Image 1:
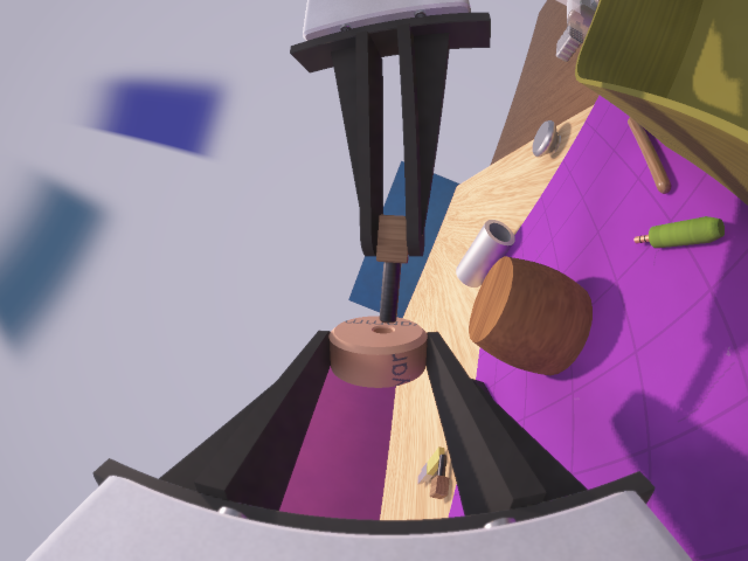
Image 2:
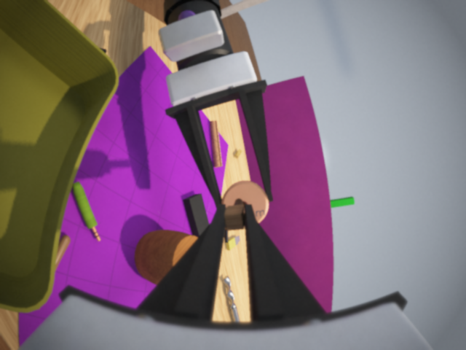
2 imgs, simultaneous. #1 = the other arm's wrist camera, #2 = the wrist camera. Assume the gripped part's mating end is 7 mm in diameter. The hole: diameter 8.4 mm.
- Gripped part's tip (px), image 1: [387, 321]
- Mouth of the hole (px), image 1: [383, 329]
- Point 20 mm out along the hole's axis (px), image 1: [383, 282]
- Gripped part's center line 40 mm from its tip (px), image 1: [395, 221]
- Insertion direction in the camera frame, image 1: [0.01, 0.98, 0.20]
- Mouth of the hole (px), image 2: [242, 206]
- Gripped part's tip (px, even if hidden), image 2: [238, 202]
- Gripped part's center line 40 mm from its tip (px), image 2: [234, 221]
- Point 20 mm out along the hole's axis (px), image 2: [242, 211]
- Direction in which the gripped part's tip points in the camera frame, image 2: [0.11, -0.18, 0.98]
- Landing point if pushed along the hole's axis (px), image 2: [239, 201]
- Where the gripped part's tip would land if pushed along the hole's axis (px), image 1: [387, 333]
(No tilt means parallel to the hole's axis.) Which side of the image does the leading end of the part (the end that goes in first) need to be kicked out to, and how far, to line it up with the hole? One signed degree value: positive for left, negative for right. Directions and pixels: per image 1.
-4°
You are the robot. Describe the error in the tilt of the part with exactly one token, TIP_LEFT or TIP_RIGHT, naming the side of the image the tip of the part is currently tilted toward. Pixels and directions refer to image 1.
TIP_LEFT
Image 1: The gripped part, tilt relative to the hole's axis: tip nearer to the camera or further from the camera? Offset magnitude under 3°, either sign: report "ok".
Nearer
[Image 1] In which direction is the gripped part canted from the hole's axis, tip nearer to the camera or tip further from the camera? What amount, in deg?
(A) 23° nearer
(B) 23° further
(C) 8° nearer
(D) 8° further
C
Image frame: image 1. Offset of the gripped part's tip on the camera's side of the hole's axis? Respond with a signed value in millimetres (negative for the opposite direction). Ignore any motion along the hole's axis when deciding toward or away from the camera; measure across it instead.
+5.1
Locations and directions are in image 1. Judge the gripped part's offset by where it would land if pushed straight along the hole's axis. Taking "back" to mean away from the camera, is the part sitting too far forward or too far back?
too far forward
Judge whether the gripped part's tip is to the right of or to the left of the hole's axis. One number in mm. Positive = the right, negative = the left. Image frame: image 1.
+1.8
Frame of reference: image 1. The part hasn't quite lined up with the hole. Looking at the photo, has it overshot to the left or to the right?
It has overshot to the right.
